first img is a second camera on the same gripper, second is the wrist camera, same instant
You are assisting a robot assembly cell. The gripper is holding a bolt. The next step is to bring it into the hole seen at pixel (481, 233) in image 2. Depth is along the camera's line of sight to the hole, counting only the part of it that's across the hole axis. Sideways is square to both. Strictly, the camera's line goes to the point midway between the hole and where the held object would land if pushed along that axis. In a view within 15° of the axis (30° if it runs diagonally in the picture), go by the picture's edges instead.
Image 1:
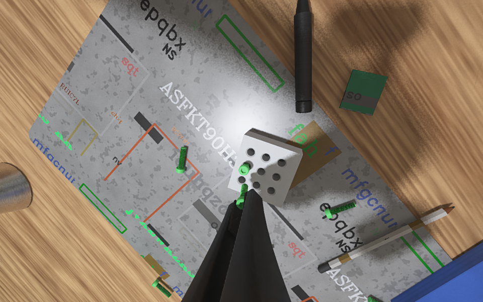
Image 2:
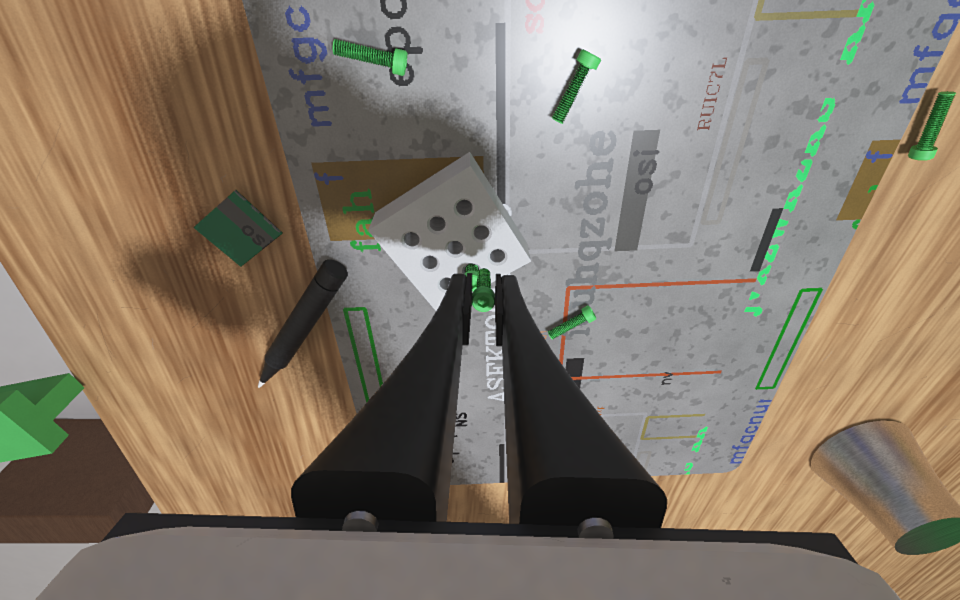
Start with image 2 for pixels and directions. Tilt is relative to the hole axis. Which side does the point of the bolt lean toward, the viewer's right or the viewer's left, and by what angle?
The viewer's right, 2°

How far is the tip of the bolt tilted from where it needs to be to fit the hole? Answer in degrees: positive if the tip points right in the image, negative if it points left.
+2°

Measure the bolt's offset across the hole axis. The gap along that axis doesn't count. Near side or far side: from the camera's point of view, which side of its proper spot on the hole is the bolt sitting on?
Far side

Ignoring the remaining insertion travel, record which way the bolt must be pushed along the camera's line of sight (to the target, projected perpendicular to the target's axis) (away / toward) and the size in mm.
Toward, 10 mm

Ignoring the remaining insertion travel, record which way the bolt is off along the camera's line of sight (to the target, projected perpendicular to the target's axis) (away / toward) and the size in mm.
Away, 10 mm

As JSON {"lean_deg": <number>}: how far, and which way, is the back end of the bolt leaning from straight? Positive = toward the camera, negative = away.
{"lean_deg": 9}
